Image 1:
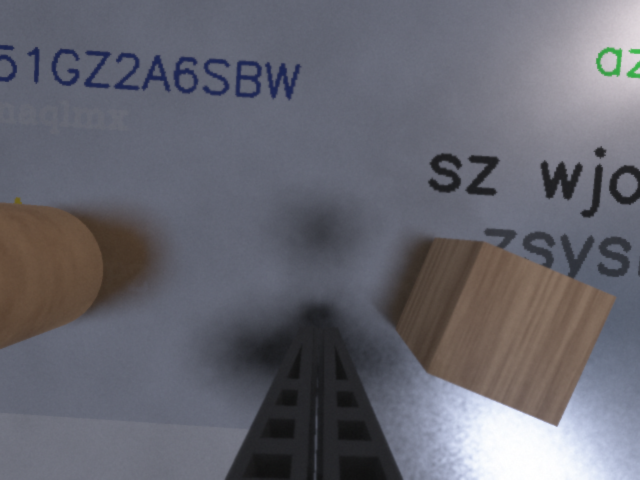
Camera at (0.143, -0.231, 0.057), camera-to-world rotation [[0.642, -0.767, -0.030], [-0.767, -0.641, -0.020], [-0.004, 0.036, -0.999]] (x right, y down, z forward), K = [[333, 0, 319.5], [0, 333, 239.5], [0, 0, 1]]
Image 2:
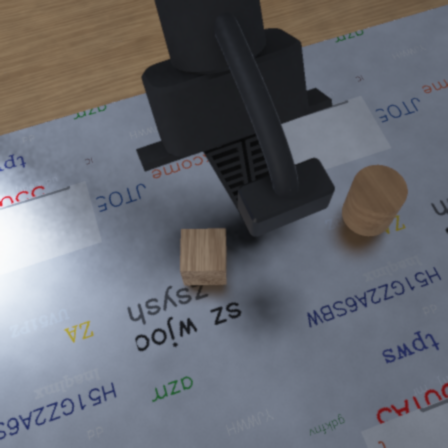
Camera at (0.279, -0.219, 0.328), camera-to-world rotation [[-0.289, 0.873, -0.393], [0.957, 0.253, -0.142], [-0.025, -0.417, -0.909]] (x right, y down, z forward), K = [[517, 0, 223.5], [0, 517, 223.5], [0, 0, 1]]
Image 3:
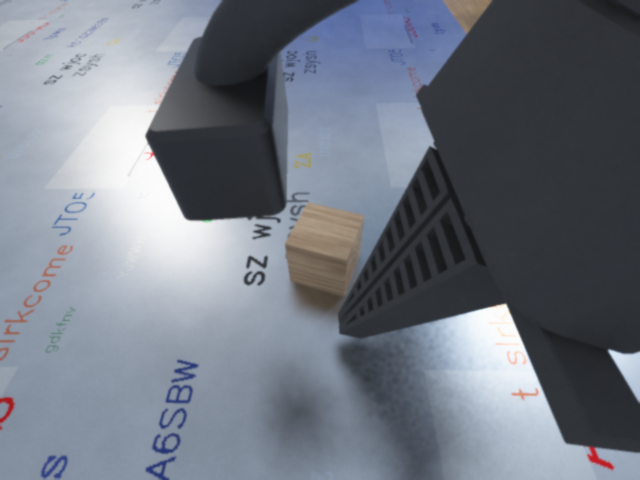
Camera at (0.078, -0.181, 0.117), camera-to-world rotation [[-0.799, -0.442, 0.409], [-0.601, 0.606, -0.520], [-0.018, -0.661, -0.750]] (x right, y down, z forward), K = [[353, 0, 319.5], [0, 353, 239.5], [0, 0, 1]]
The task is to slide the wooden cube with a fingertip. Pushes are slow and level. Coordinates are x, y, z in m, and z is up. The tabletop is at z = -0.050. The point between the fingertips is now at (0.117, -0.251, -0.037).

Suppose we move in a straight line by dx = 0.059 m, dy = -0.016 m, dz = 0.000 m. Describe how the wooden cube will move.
It slides, and turns clockwise by about 45° (seen from above).

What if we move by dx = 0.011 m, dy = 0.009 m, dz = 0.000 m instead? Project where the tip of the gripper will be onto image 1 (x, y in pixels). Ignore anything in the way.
(317, 291)

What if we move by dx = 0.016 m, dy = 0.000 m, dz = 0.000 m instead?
(352, 298)
